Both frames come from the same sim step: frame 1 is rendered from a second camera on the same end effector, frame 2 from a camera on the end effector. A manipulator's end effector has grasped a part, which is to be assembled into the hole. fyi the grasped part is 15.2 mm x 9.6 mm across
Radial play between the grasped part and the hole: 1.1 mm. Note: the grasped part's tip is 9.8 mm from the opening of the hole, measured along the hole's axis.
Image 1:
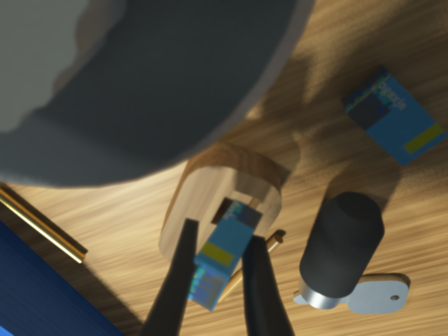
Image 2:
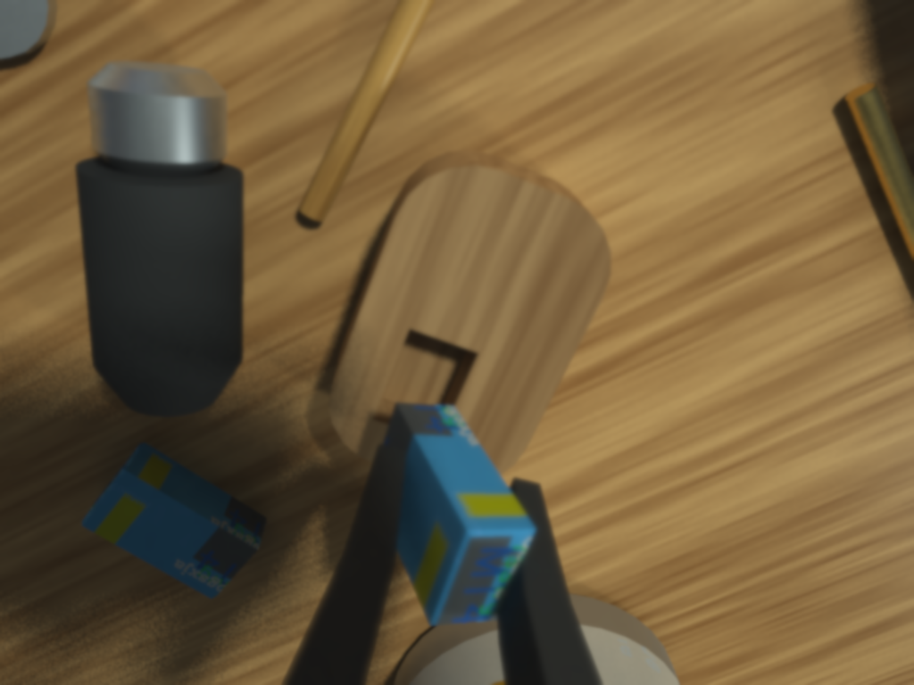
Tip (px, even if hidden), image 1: (241, 222)
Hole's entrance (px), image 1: (235, 212)
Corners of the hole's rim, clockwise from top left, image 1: (228, 188), (261, 200), (240, 233), (210, 223)
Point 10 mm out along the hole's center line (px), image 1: (234, 233)
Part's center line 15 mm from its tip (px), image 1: (223, 253)
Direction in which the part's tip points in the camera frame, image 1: [0.38, -0.45, 0.80]
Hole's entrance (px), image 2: (424, 386)
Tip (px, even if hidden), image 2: (410, 444)
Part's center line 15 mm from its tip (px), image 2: (445, 508)
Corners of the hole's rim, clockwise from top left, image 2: (409, 328), (478, 353), (438, 441), (372, 419)
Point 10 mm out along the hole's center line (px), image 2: (424, 416)
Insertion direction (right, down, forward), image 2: [-0.04, -0.40, 0.91]
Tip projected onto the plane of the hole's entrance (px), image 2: (411, 413)
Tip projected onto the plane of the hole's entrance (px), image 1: (242, 201)
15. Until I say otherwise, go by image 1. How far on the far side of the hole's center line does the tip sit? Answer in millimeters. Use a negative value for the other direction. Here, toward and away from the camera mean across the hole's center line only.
-4.8
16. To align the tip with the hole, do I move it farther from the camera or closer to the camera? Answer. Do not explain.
Farther
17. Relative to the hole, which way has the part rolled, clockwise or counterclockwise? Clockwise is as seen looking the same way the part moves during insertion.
Counterclockwise
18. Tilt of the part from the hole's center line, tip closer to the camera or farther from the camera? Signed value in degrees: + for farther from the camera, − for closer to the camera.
7.4
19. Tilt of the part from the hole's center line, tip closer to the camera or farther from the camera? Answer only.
Farther
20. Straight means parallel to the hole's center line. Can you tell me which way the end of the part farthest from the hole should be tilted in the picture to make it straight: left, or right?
Right
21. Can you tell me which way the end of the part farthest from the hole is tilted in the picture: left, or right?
Left
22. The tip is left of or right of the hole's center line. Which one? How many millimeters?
2.3 mm right
